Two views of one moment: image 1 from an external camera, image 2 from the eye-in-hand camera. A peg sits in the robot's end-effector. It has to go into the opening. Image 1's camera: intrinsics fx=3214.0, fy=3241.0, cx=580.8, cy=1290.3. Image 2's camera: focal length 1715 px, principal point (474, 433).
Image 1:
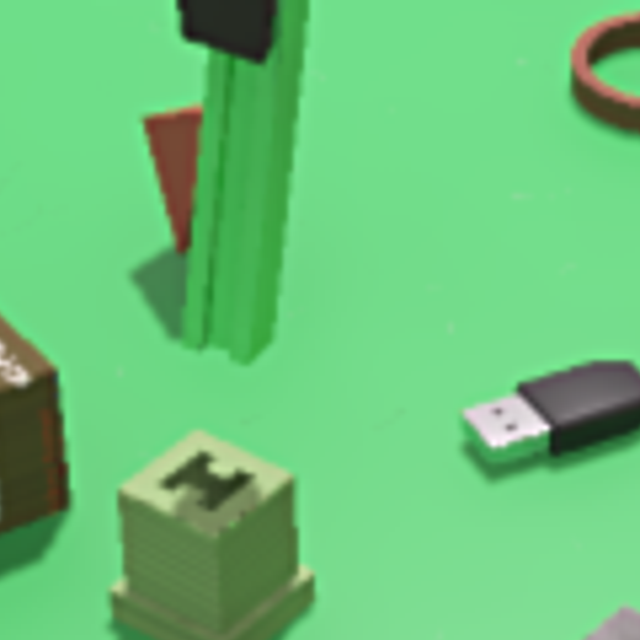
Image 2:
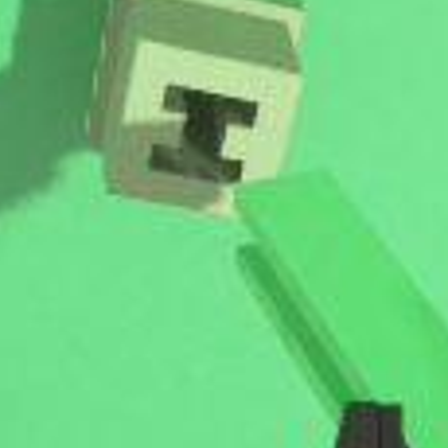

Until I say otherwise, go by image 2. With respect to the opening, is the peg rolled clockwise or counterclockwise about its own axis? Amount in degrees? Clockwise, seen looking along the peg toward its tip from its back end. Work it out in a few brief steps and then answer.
Across its tip, its midline runs from (234, 227) to (327, 211)
Matched to the opening, that would run from (235, 214) to (325, 223)
So it's rolled about 16° counterclockwise
So: 16° counterclockwise
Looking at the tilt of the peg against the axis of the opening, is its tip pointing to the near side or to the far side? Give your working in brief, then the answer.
Tip at (281, 219)
30 mm back along its center line: (371, 349)
If it were straight, that would be at (309, 343)
The difference has a component of 20.8 px to the far side
At about 8.19 px/mm, that's 20.8 / 8.19 = 2.5 mm
Its back end leans asin(2.5 / 30) = 5° that way, so its tip points to the near side
So: near side
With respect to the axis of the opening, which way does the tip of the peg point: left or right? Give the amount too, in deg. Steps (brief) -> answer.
Tip at (281, 219)
30 mm back along its center line: (371, 349)
If it were straight, that would be at (309, 343)
The difference has a component of 60.1 px right
At about 9.5 px/mm, that's 60.1 / 9.5 = 6.3 mm
Its back end leans asin(6.3 / 30) = 12° that way, so its tip points left
So: 12° left
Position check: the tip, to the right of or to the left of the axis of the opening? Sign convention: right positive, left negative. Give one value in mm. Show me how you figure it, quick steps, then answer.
Tip at (281, 219), opening at (203, 136)
Gap along the axis ≈ 21.9 mm
Pushed straight in, it lands at (264, 146)
Its miss has a component of 58.3 px right
Scale that way ≈ 7.81 px/mm
Offset = 58.3 / 7.81 = 7.5 mm
So: 7.5
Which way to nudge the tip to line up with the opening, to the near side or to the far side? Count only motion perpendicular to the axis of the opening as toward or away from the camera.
near side
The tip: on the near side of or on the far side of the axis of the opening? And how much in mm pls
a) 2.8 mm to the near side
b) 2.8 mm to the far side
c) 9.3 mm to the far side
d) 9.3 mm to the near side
b
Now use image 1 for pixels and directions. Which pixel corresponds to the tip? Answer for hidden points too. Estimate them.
(228, 344)
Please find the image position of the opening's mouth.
(206, 480)
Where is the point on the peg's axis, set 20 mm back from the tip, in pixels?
(239, 225)
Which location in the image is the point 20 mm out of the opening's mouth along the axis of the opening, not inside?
(199, 378)
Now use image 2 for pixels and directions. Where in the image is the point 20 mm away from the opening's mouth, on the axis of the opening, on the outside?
(213, 202)
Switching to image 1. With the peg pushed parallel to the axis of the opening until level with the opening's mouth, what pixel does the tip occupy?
(234, 456)
